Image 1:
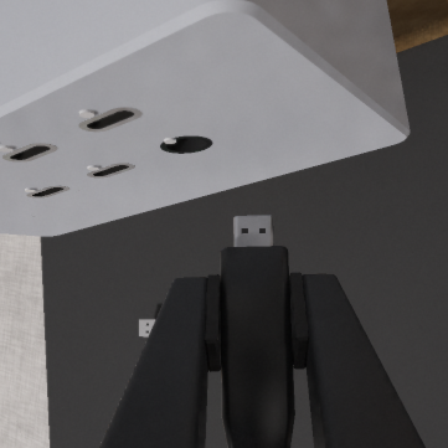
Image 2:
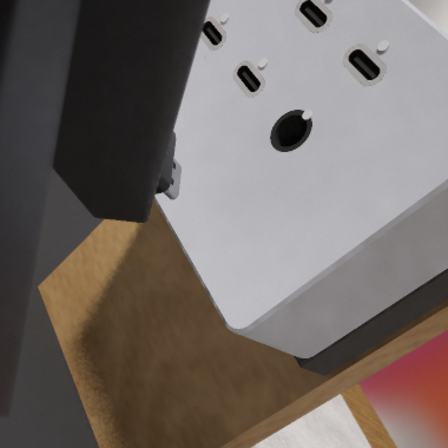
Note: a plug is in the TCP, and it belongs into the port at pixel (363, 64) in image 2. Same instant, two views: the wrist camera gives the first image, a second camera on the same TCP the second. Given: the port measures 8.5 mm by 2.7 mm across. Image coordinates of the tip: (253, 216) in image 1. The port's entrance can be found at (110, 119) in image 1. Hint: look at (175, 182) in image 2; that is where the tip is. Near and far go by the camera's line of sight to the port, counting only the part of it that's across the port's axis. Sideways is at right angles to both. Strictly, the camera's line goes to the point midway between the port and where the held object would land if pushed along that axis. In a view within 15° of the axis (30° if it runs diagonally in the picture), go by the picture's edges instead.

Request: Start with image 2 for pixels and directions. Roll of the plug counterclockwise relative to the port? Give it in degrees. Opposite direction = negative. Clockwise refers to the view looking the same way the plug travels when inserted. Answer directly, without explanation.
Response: -33.4
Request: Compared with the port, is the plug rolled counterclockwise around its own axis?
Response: no
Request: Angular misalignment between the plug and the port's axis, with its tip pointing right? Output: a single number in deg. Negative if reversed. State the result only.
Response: -5.7
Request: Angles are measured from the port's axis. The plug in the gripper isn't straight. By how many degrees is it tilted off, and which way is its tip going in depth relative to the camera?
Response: 2.2°, tip toward the camera
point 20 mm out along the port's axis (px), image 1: (118, 257)
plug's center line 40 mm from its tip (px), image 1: (258, 421)
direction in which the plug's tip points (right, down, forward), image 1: [-0.03, -0.97, 0.26]
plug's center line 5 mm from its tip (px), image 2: (164, 170)
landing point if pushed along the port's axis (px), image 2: (198, 200)
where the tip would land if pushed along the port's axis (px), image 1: (248, 172)
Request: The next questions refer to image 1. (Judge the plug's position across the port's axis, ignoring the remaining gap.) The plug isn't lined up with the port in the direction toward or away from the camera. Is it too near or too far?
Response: Too far
